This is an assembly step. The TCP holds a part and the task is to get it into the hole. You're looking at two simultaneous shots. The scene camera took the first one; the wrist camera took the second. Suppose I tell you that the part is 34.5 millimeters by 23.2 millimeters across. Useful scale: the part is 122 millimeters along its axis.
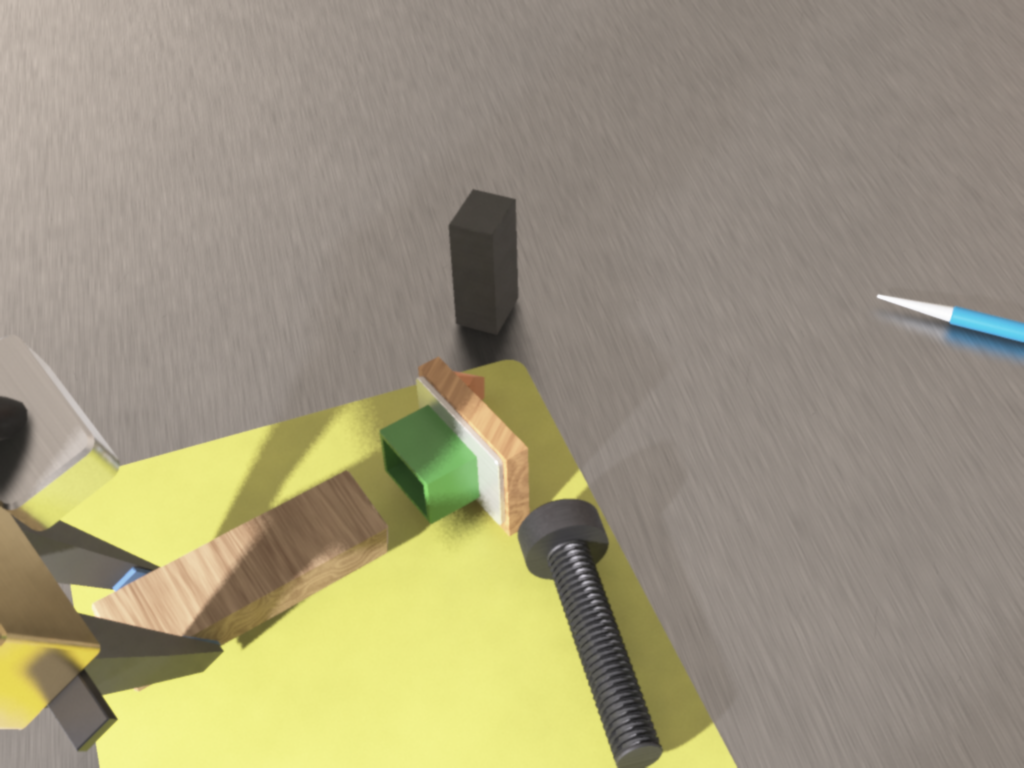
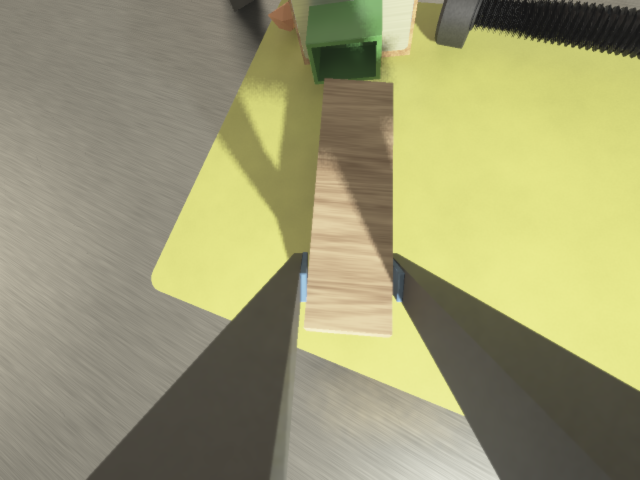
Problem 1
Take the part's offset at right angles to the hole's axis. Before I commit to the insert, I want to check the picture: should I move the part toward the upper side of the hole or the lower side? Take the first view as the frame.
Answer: Move it toward the upper side in the picture.
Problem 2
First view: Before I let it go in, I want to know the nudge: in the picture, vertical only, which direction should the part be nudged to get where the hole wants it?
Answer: Up
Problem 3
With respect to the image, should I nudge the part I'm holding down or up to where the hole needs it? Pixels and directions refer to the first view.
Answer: up
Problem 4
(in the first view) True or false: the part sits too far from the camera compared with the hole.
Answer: False
